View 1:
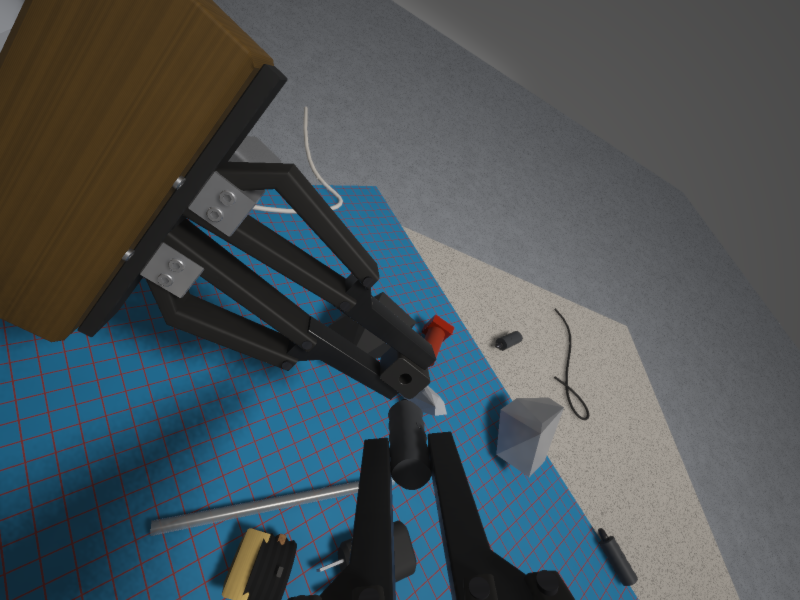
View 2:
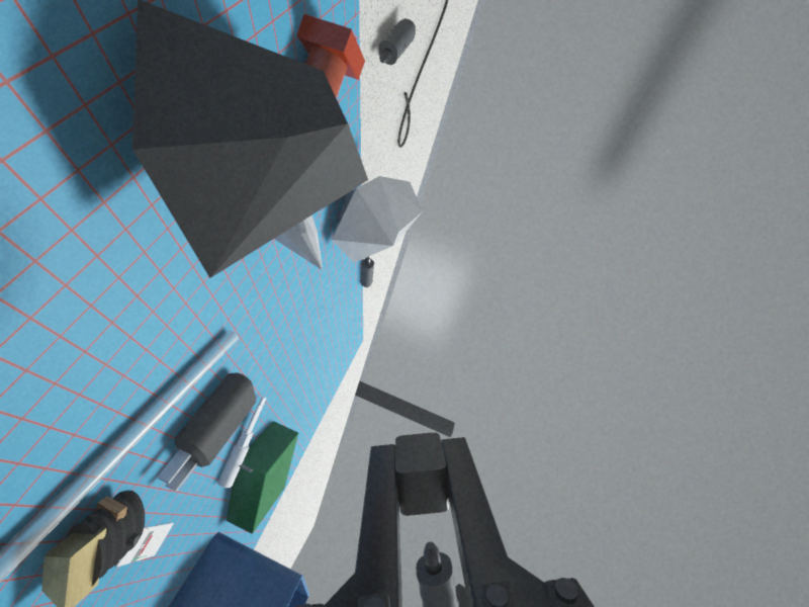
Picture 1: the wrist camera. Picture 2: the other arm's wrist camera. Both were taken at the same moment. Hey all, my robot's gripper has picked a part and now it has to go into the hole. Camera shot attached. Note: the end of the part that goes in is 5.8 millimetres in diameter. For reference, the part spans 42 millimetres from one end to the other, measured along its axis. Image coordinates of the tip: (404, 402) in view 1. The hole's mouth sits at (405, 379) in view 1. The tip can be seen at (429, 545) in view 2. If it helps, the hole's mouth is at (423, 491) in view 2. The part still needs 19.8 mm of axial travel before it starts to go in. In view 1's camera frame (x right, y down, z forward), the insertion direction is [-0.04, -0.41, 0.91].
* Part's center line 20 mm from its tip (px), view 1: (407, 431)
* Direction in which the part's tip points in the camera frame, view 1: [-0.05, -0.33, 0.94]
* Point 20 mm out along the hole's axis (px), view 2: (427, 540)
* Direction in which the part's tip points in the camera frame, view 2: [-0.17, -0.97, -0.15]
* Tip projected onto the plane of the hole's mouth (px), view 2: (425, 496)
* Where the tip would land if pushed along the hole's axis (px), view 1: (402, 375)

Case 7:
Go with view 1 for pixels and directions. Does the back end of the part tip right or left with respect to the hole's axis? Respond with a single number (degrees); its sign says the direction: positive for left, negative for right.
-1

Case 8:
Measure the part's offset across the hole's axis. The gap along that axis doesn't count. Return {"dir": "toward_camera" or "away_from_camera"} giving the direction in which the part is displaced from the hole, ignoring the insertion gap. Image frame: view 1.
{"dir": "toward_camera"}

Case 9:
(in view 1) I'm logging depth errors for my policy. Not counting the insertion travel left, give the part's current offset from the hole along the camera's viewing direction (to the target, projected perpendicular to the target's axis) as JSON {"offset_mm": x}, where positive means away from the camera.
{"offset_mm": -2}

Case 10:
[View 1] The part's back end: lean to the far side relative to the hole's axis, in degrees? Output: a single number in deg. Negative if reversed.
-5

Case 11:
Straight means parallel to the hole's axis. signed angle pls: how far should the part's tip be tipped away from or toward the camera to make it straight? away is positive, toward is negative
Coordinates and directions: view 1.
-5°

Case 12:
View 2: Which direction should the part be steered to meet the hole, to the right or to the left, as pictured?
It should be steered to the left.

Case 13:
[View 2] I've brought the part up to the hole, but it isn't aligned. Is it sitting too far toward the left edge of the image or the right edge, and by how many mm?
The right edge, 1 mm
